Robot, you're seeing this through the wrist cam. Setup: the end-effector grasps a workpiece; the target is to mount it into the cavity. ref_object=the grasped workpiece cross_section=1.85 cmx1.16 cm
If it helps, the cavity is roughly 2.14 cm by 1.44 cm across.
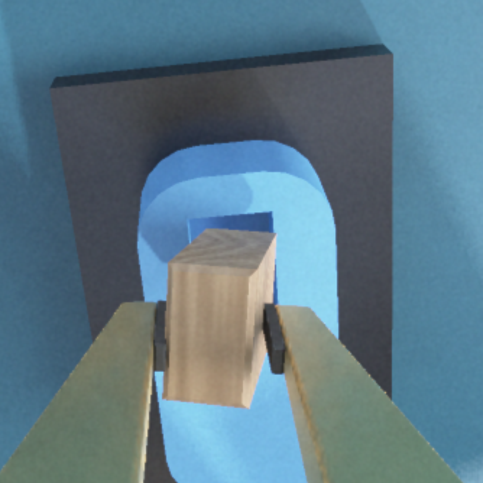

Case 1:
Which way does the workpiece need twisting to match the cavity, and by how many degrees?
Counterclockwise, 7°
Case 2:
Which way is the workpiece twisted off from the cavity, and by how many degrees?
Clockwise, 7°
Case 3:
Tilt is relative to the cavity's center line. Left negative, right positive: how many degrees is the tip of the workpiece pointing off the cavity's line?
8°
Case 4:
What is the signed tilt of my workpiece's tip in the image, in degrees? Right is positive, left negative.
8°
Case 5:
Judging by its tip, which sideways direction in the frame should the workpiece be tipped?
Left
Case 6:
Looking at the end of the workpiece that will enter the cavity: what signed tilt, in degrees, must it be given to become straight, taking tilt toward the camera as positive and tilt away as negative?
18°
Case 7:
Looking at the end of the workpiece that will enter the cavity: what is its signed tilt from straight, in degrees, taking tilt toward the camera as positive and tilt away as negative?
-18°
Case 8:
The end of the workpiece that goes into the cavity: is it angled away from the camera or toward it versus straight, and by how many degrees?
Away from the camera, 18°
